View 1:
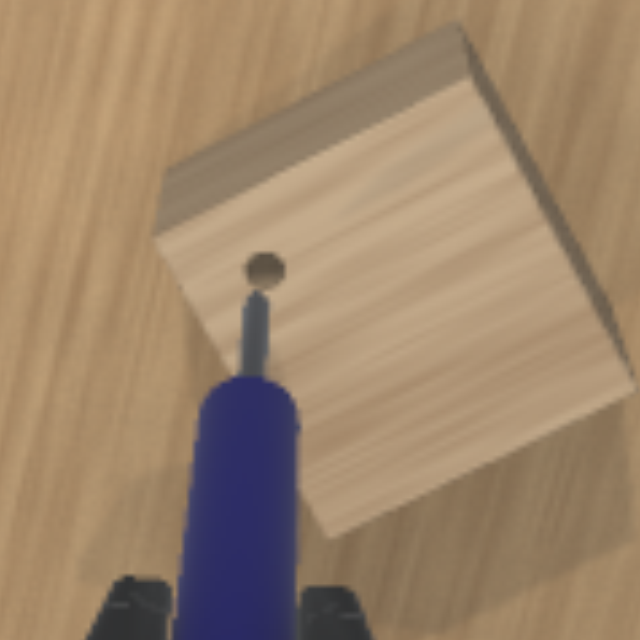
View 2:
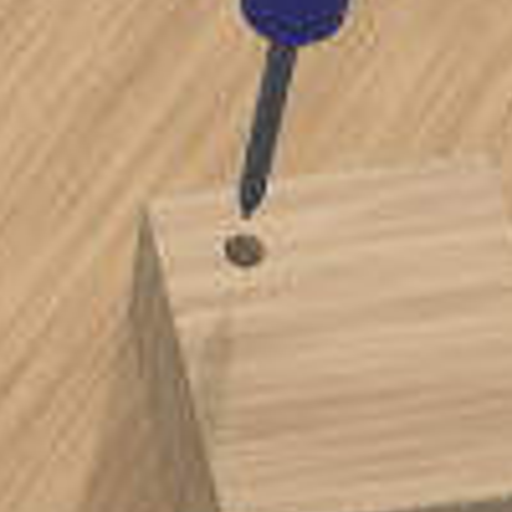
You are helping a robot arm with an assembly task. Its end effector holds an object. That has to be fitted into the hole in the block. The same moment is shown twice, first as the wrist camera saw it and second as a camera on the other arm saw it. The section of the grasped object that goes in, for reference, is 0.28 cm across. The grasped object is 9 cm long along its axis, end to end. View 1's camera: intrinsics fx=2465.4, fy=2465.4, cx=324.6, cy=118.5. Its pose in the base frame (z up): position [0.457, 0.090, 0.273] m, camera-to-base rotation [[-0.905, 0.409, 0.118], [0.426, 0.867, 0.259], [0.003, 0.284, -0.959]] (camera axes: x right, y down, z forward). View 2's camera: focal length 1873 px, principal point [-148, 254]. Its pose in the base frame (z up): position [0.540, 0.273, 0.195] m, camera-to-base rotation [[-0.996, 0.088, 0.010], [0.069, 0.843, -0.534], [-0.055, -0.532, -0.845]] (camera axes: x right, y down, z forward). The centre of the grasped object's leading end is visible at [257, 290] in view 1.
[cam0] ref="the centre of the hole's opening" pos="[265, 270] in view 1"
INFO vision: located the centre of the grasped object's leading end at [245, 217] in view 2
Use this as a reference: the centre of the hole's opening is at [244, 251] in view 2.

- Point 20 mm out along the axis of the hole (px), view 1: [261, 340]
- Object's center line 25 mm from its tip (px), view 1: [251, 383]
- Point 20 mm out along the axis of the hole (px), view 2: [269, 141]
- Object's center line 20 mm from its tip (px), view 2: [271, 101]
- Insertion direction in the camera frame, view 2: [0.05, 0.53, 0.85]
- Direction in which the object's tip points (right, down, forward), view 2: [0.06, 0.53, 0.84]
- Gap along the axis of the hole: 6.1 mm
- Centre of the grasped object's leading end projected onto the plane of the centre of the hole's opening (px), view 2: [238, 249]
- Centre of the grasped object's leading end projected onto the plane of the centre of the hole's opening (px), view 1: [259, 270]
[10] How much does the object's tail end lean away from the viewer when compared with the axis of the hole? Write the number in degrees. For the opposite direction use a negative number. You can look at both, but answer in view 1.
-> 0
